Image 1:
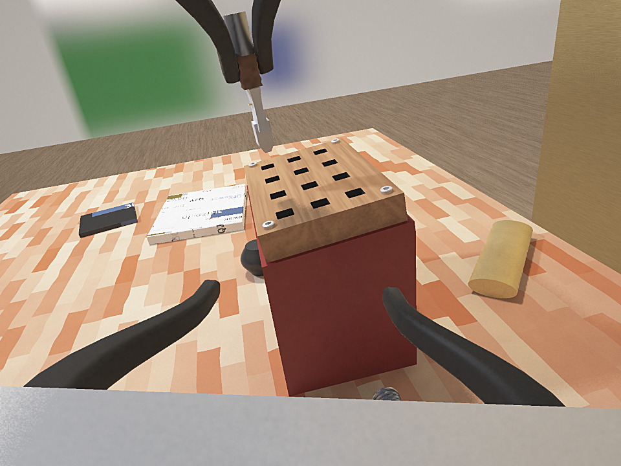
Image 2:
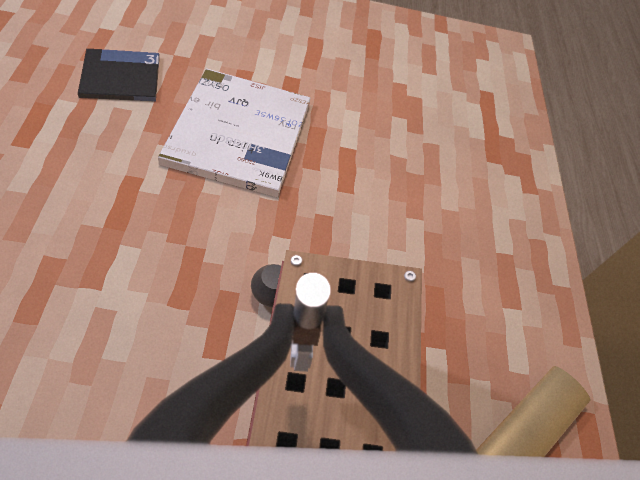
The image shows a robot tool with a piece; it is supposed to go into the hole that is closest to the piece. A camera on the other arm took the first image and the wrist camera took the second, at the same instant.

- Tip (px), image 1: (267, 151)
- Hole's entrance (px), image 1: (277, 194)
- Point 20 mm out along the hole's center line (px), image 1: (266, 155)
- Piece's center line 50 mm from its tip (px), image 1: (238, 30)
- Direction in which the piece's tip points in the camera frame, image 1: [0.18, 0.86, 0.49]
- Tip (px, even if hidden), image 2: (299, 362)
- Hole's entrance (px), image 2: (295, 382)
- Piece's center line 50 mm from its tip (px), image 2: (311, 299)
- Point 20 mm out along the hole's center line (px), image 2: (297, 363)
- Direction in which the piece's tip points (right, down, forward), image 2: [-0.10, 0.54, 0.84]
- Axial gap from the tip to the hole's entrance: 22 mm
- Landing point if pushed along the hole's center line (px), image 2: (298, 382)
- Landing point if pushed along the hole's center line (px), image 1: (279, 194)

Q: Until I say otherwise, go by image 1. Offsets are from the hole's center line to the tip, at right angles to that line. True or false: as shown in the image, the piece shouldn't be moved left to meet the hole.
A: False

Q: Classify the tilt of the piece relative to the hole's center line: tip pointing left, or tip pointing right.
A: Left

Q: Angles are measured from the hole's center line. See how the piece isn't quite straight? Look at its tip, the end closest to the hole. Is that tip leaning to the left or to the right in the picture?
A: Left

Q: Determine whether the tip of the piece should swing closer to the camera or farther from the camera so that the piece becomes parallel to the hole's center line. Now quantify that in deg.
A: Closer, 1.3°
